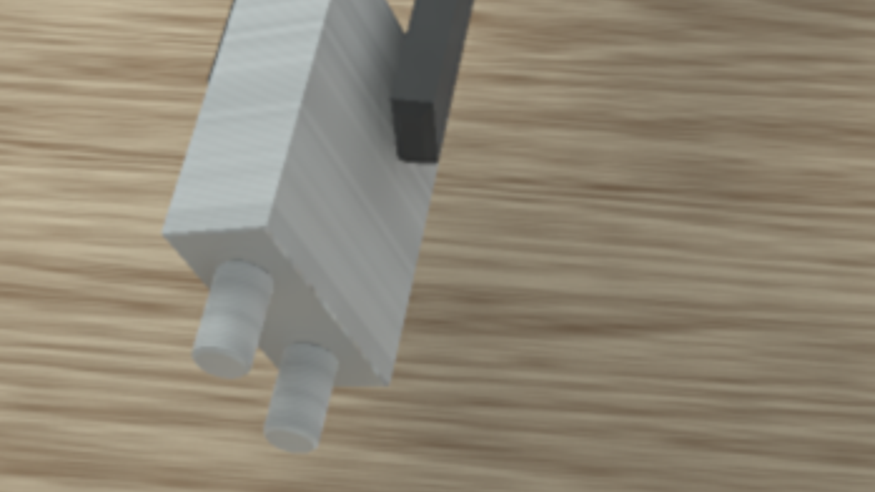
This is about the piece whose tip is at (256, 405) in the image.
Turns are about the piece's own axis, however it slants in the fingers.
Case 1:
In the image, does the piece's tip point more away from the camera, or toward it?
toward
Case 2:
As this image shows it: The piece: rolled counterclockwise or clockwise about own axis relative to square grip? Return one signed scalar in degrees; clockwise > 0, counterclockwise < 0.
-18
